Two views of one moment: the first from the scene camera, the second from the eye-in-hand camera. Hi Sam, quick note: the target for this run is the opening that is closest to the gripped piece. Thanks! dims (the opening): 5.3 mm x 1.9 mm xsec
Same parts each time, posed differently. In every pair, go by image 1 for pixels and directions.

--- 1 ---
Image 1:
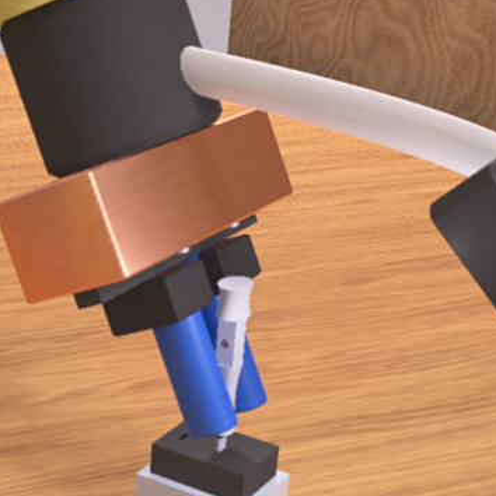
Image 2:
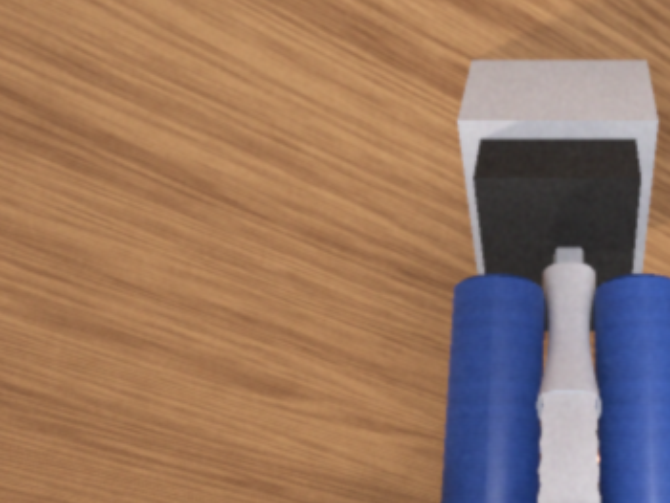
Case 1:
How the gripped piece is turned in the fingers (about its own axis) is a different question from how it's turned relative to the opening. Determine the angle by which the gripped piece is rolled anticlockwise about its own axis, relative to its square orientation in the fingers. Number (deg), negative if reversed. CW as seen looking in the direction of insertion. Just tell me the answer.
0.0
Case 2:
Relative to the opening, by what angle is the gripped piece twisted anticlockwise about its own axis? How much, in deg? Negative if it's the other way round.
0.0
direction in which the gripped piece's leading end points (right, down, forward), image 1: [-0.02, 0.92, 0.40]
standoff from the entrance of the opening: 0.1 mm

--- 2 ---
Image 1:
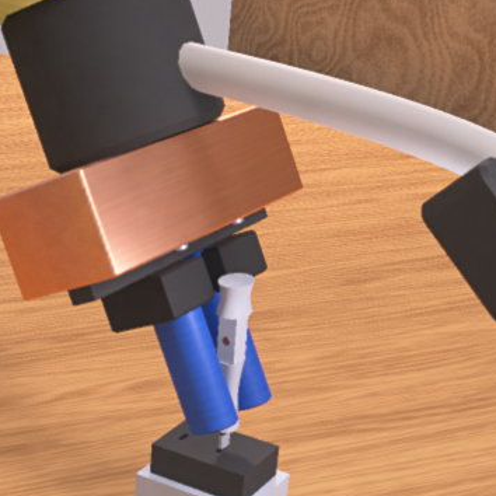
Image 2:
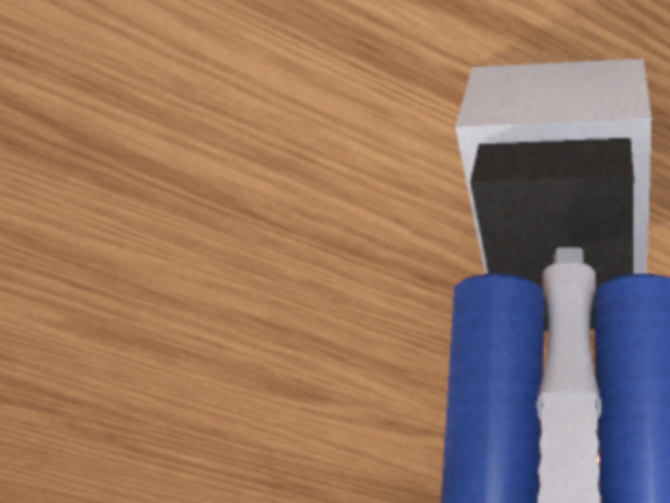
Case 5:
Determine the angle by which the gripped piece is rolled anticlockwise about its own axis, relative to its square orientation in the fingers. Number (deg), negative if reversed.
0.0
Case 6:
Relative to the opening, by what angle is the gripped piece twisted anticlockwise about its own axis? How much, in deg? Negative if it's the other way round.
-3.5
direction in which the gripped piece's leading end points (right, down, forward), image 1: [0.00, 0.91, 0.41]
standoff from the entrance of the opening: 1.9 mm

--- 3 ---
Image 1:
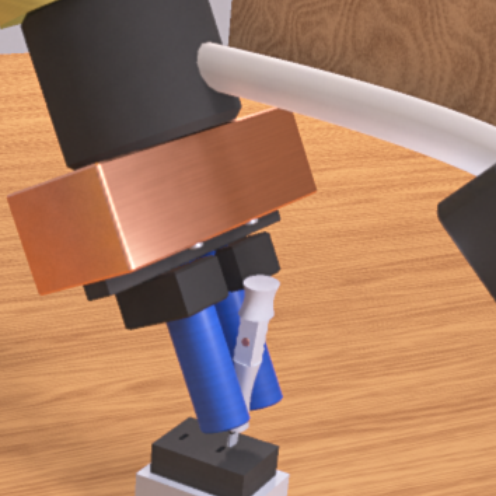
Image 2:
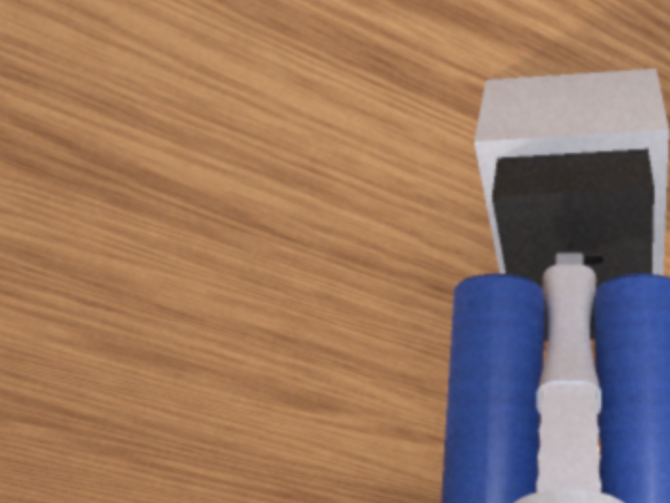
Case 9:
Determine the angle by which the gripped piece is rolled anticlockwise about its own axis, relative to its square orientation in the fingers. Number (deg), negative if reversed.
0.0
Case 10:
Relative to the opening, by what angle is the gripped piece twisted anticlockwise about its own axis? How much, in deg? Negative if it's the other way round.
-4.0
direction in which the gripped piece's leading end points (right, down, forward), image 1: [-0.09, 0.89, 0.45]
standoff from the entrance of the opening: 1.5 mm

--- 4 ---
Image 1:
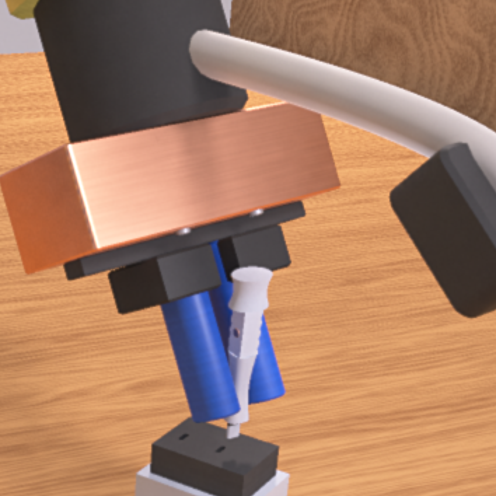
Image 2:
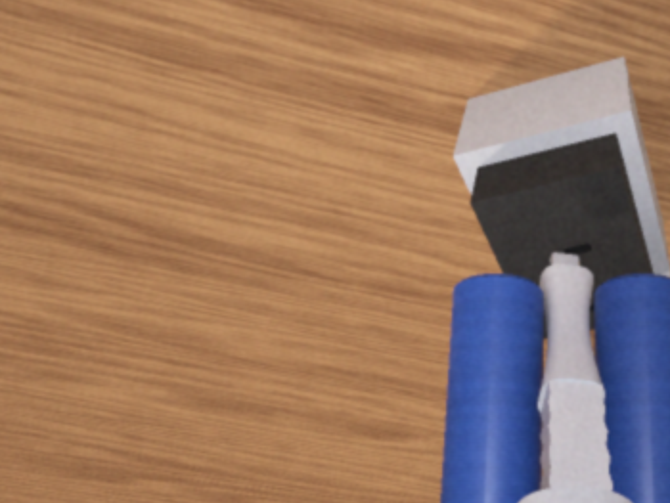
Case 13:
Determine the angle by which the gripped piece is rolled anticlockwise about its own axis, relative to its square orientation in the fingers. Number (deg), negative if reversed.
-10.0
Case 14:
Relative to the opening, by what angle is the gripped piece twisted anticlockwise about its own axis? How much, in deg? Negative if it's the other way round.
-26.0
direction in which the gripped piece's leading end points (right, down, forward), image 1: [-0.03, 0.88, 0.47]
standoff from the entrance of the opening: 5.6 mm

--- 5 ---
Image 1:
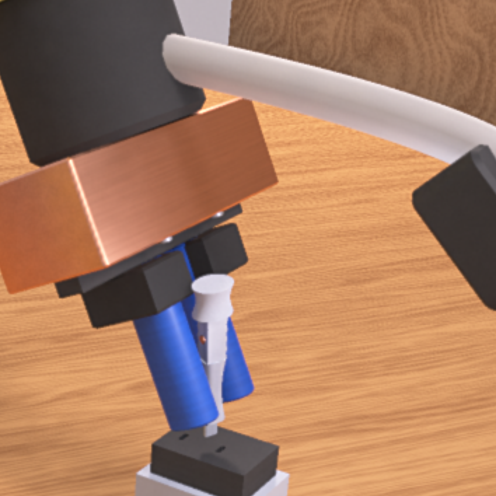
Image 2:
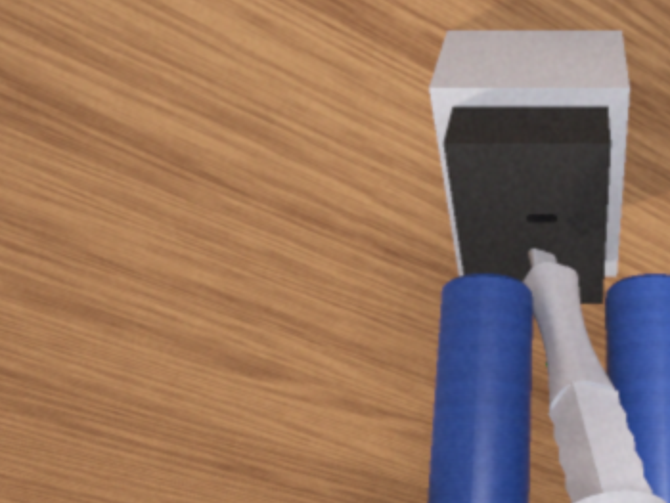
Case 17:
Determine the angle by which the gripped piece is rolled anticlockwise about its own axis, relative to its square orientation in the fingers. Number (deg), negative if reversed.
-29.1
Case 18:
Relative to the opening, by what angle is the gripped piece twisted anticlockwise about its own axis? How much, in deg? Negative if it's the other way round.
-29.4
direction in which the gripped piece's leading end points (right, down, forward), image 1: [0.07, 0.82, 0.56]
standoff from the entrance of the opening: 4.5 mm

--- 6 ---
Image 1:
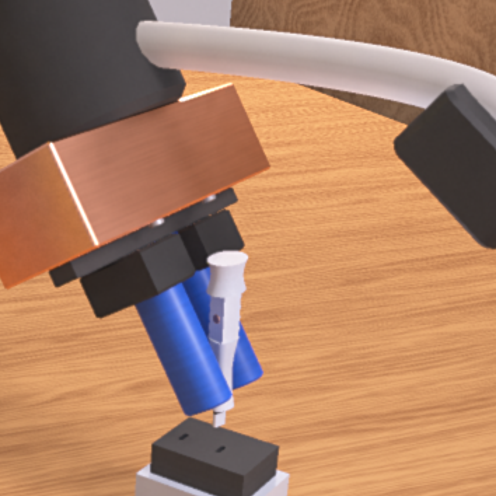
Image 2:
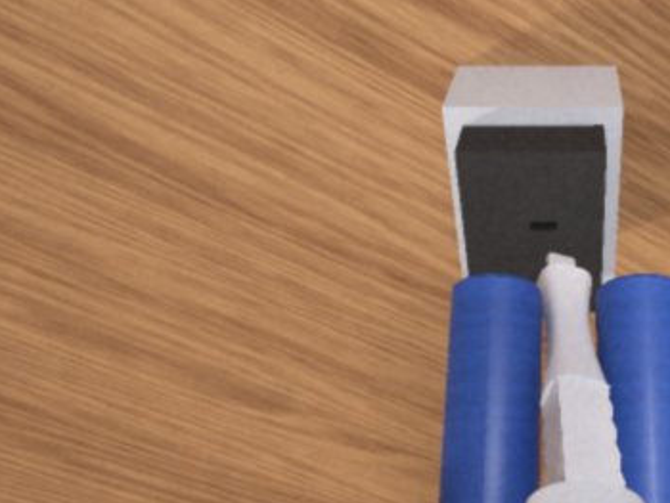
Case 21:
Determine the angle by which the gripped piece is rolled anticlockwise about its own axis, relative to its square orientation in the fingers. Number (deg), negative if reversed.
-19.0
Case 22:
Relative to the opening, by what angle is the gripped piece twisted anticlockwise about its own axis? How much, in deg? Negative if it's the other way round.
-19.0
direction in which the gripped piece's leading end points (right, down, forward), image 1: [0.02, 0.89, 0.45]
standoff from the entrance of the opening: 11.0 mm
